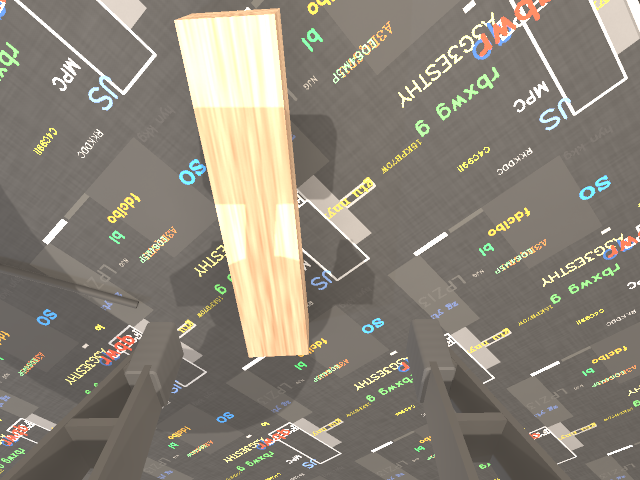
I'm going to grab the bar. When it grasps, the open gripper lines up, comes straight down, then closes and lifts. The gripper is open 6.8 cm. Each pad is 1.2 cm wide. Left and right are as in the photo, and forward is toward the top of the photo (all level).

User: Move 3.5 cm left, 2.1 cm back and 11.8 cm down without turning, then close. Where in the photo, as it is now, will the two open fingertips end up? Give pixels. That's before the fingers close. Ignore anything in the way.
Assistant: [181, 207] and [301, 206]

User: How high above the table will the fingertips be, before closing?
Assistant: 1.8 cm

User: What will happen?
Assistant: It's held firmly, and lifts cleanly.
